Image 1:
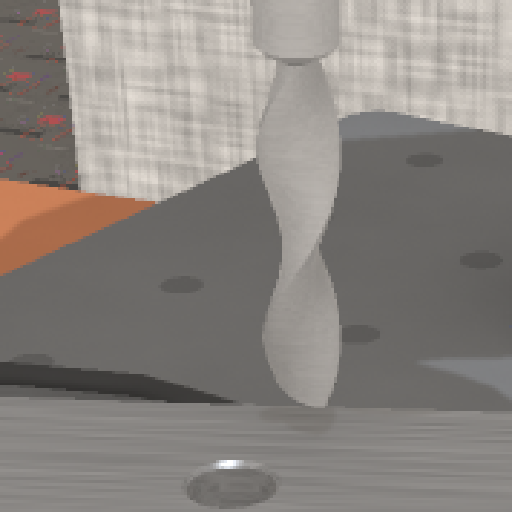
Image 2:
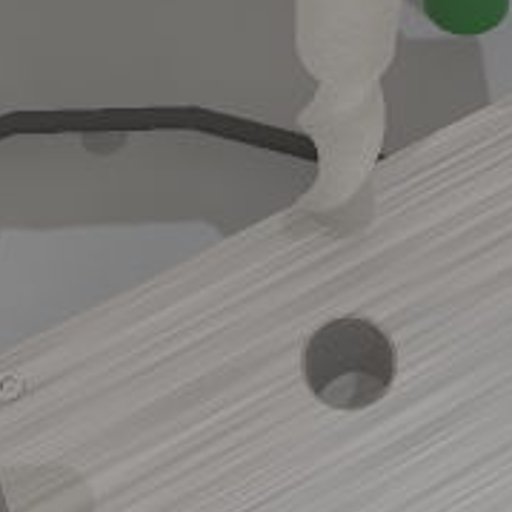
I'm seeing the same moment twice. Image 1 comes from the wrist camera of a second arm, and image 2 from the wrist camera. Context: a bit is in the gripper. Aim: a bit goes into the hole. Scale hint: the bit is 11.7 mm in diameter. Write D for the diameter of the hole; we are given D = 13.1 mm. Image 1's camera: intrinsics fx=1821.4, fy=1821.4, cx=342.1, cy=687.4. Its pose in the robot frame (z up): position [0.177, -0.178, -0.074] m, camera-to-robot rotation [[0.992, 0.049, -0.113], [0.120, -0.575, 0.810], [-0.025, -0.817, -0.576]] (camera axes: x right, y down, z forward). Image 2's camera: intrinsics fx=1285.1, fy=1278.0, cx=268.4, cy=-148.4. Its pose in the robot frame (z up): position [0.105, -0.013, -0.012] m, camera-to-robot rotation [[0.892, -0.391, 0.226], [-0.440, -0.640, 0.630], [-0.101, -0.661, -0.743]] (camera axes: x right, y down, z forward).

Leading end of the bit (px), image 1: (302, 389)
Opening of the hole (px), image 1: (231, 484)
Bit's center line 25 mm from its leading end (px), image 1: (299, 239)
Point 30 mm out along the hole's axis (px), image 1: (218, 289)
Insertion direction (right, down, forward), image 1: [0.03, 0.82, 0.58]
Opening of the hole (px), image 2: (348, 359)
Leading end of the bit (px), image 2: (334, 212)
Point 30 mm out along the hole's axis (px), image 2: (335, 274)
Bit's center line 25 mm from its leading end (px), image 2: (339, 143)
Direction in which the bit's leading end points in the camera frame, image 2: [0.02, 0.60, 0.80]
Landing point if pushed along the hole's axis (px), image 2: (337, 230)
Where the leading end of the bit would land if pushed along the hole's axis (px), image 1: (303, 427)
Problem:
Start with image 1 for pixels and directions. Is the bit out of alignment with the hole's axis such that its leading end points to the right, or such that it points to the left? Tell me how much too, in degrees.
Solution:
Left, 1.1 deg
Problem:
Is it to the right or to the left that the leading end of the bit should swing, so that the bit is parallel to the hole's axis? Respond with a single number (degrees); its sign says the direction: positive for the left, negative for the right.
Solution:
-1.1
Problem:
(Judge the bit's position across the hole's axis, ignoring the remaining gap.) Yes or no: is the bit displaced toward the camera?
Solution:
No
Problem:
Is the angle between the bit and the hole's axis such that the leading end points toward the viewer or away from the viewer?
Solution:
Away
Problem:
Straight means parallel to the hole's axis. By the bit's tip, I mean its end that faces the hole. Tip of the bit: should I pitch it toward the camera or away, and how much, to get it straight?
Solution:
Toward, 6.6°
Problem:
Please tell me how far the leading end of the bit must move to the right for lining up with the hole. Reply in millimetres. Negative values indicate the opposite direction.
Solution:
-11.2
